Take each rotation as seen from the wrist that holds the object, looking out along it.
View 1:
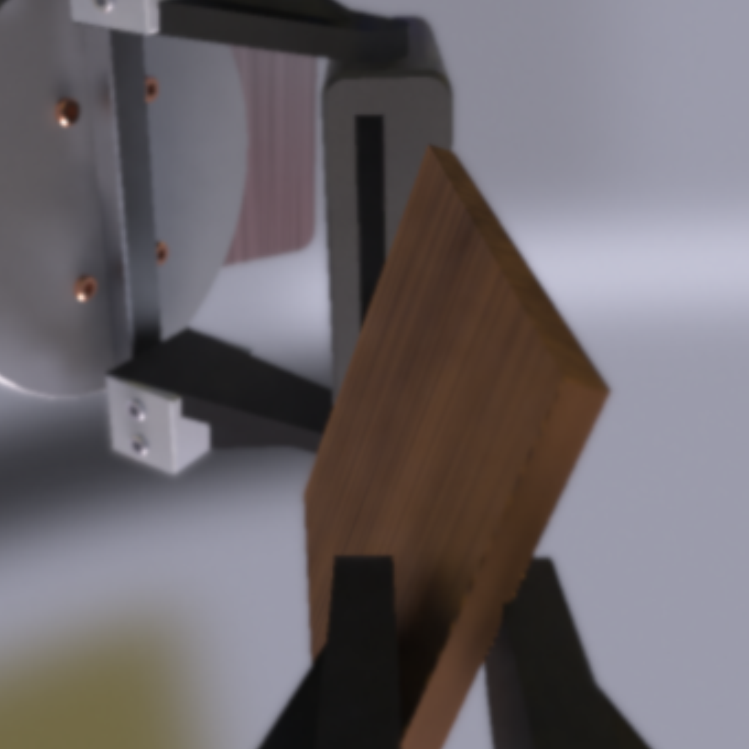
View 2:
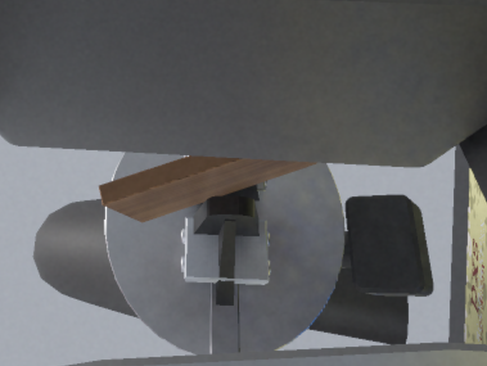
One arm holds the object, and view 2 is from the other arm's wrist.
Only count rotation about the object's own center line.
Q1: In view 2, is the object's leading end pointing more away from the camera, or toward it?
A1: Toward

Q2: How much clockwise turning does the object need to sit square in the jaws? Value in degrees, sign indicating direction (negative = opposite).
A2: -19
